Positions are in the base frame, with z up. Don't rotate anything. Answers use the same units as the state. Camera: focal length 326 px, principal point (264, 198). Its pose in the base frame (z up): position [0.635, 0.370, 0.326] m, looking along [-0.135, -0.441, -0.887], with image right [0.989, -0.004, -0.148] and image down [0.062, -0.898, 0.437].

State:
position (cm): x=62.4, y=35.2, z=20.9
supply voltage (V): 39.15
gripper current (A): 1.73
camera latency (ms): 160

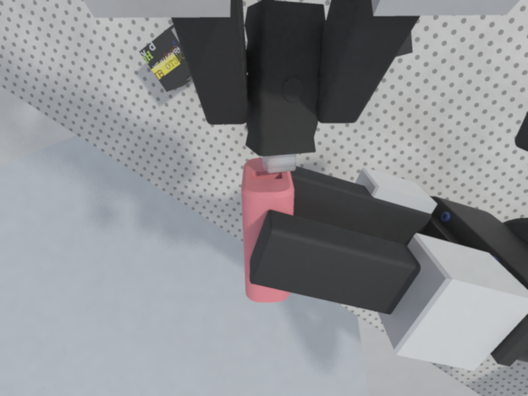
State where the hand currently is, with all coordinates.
x=62.4, y=35.2, z=20.9

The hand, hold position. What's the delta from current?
x=0.0, y=0.0, z=0.0

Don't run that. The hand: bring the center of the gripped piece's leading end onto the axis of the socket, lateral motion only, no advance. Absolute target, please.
x=62.0, y=35.2, z=20.9
